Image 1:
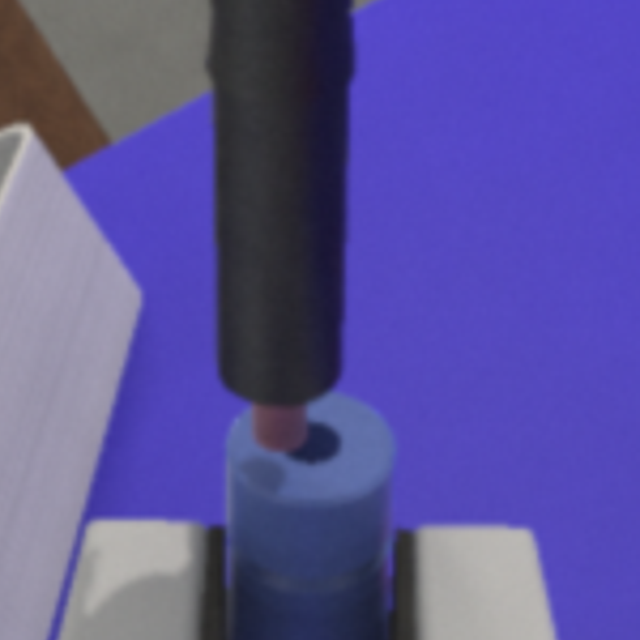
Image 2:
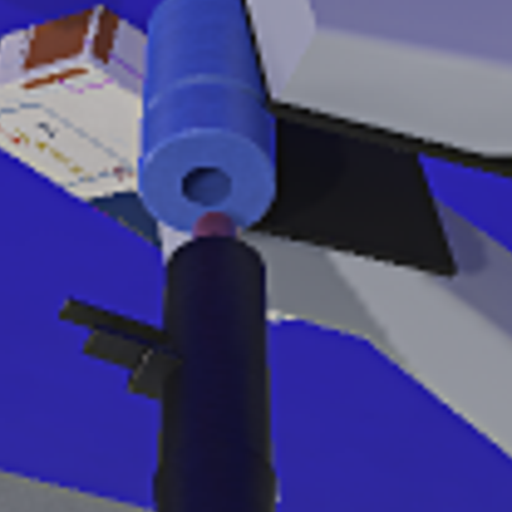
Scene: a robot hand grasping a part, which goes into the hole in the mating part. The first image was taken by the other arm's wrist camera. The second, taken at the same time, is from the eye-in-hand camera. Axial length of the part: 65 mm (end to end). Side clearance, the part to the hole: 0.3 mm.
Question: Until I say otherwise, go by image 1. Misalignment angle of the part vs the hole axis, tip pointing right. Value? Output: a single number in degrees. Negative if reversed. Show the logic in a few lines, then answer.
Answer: Tip at (279, 433)
30 mm back along its center line: (281, 69)
If it were straight, that would be at (280, 67)
The difference has a component of 0.3 px right
At about 15.7 px/mm, that's 0.3 / 15.7 = 0.0 mm
Its back end leans asin(0.0 / 30) = 0° that way
Final answer: 0
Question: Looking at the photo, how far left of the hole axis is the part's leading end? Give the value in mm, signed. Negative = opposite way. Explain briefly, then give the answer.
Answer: Tip at (279, 433), hole at (311, 442)
Gap along the axis ≈ 2.4 mm
Pushed straight in, it lands at (279, 459)
Its miss has a component of 31.4 px left
Scale that way ≈ 13.67 px/mm
Offset = 31.4 / 13.67 = 2.3 mm
Final answer: 2.3
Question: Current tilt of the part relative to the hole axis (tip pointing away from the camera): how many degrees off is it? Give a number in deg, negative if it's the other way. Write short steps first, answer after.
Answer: Tip at (279, 433)
30 mm back along its center line: (281, 69)
If it were straight, that would be at (280, 67)
The difference has a component of 1.5 px towards the camera
At about 7.57 px/mm, that's 1.5 / 7.57 = 0.2 mm
Its back end leans asin(0.2 / 30) = 0° that way
Final answer: 0
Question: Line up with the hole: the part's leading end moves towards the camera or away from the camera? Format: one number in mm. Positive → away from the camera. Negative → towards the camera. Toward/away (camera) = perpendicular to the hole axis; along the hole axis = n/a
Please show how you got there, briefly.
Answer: Image 1: tip at (279, 433), hole at (311, 442)
Image 2: tip at (215, 228), hole at (206, 186)
Let g be the gap along the axis, d the offset away from image 1's camera, and s the offset to the right in image 1
s ≈ -2.3 mm
In image 1 it looks 0.6 mm out along the axis: 0.75 g + 0.66 d + 0.01 s = 0.6
In image 2 it looks 0.8 mm across the axis (right is positive): -0.92 d + 0.38 s = 0.8
Solving: g = 2.4 mm, d = -1.8 mm
Final answer: 1.8
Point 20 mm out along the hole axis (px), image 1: (314, 215)
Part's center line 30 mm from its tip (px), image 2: (215, 481)
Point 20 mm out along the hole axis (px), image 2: (204, 340)
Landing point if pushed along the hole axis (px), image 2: (215, 210)
